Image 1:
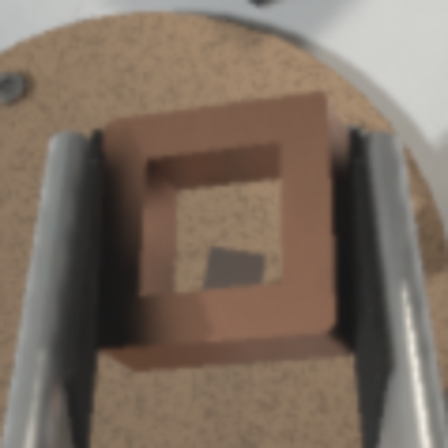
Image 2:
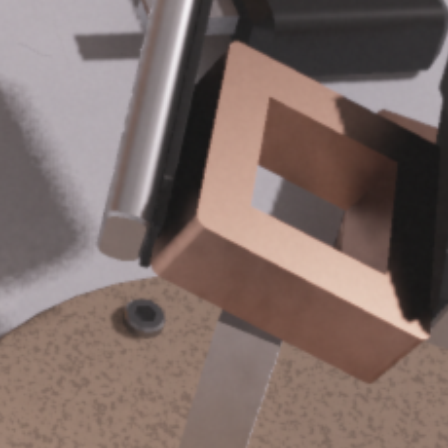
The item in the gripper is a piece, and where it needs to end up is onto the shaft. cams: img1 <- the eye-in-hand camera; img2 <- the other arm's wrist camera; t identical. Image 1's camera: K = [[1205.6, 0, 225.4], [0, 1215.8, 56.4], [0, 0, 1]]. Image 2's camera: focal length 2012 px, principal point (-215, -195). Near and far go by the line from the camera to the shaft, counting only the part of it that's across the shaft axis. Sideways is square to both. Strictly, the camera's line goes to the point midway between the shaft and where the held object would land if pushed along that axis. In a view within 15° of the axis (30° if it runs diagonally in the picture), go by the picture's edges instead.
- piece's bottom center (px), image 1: (240, 248)
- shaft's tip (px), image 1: (233, 277)
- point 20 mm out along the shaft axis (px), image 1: (234, 235)
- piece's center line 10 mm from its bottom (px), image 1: (213, 220)
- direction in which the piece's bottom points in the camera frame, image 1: [0.32, 0.45, 0.84]
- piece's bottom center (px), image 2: (275, 232)
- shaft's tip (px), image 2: (257, 310)
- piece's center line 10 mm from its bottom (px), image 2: (322, 187)
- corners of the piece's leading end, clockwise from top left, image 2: (186, 89), (393, 196), (373, 389), (147, 272)
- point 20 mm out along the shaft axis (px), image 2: (294, 196)
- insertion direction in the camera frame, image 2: [-0.07, 0.80, 0.60]
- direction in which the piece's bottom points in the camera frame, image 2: [-0.35, 0.65, 0.68]
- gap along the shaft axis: 13.8 mm
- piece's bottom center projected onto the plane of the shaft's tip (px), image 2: (250, 310)
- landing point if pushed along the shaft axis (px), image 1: (239, 276)

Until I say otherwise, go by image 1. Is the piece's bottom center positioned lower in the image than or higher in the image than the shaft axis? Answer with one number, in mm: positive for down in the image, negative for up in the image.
-0.2

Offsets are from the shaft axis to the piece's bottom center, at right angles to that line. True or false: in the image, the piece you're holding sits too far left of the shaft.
False

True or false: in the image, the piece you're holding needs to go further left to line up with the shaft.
True

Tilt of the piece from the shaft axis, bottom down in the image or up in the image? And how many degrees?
4 deg down

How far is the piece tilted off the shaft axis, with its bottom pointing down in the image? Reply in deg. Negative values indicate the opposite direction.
4

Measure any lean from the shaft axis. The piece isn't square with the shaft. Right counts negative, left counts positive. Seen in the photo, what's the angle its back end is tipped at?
19°

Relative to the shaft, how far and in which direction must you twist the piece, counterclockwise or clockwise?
Twist it 9° clockwise.

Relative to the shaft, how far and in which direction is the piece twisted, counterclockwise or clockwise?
It's twisted 9° counterclockwise.
